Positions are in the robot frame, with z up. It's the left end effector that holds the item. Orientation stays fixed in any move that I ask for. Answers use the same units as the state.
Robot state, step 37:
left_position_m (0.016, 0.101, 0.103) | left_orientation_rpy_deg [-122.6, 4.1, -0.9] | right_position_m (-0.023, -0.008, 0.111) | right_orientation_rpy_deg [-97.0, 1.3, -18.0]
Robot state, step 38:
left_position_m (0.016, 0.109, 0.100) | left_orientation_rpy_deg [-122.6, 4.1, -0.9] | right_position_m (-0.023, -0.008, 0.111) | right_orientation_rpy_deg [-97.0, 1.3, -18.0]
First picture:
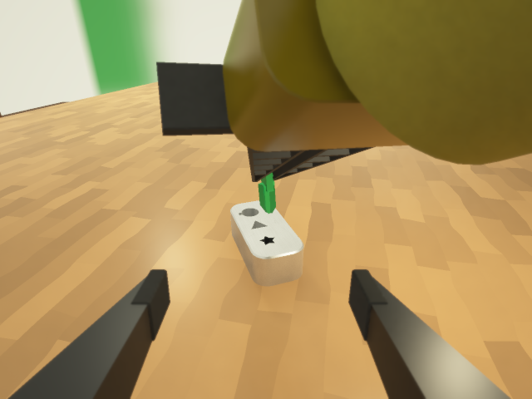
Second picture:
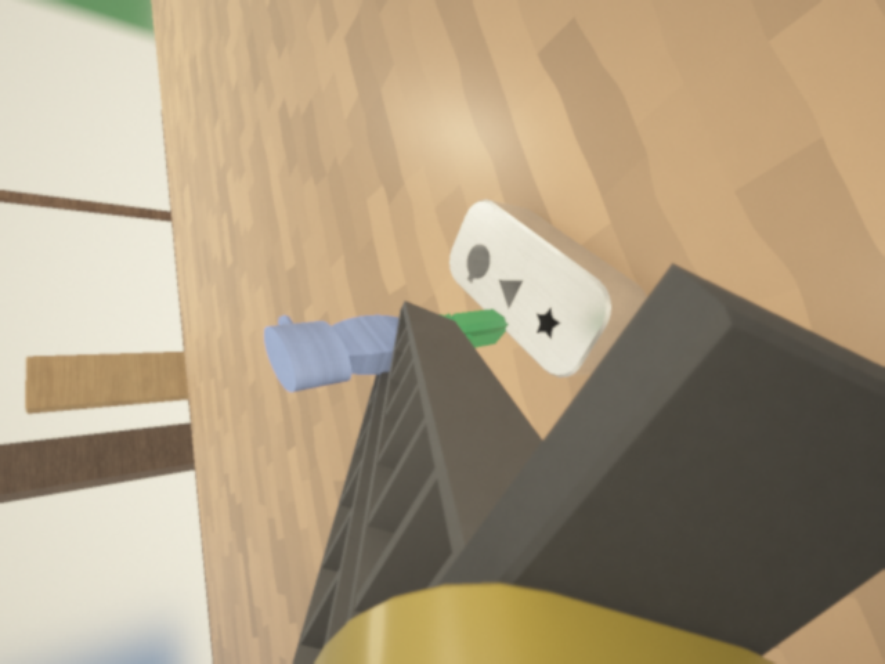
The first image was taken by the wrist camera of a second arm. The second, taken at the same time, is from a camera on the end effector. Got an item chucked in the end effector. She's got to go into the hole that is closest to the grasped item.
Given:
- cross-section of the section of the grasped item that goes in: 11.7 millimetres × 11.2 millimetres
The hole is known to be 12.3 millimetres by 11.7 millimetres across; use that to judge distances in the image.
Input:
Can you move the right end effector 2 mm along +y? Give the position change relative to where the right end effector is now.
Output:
(0.000, 0.002, 0.000)
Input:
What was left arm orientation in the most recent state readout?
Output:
[-122.6, 4.1, -0.9]
